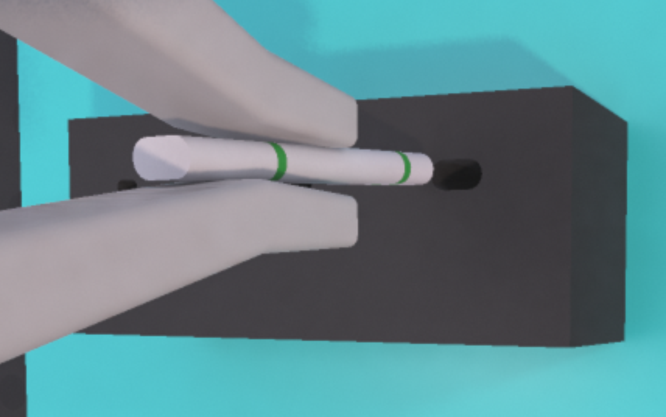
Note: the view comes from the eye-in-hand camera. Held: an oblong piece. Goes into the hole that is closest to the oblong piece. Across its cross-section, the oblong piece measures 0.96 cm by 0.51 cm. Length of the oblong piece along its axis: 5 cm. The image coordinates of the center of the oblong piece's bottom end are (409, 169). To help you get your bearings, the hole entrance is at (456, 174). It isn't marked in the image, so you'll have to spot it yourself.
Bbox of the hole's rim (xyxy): [431, 158, 481, 190]
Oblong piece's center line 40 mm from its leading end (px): (225, 161)
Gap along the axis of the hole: 6.8 mm
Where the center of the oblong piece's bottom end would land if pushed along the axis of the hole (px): (428, 175)
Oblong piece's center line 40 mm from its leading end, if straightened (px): (249, 125)
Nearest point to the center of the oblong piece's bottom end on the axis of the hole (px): (437, 169)
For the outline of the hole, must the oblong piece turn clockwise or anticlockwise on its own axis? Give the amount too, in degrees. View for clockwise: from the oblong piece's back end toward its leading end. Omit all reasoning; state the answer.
0.0°
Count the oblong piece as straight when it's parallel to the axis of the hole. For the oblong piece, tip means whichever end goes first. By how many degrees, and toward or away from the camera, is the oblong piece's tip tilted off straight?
4.1 degrees, toward the camera.
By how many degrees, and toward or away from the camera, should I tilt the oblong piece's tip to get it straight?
4.1 degrees, away from the camera.
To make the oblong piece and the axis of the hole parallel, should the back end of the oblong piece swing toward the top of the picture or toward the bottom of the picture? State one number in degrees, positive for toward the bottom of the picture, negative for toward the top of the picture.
-7.5
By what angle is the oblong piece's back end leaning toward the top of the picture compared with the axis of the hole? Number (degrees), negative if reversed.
-7.5
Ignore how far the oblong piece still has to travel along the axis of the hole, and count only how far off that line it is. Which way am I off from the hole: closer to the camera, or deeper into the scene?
Deeper into the scene.
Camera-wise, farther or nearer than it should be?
Farther
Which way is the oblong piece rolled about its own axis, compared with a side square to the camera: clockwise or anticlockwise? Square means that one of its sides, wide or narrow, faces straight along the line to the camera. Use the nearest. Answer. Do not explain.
Anticlockwise
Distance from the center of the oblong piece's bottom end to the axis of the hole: 5.3 mm
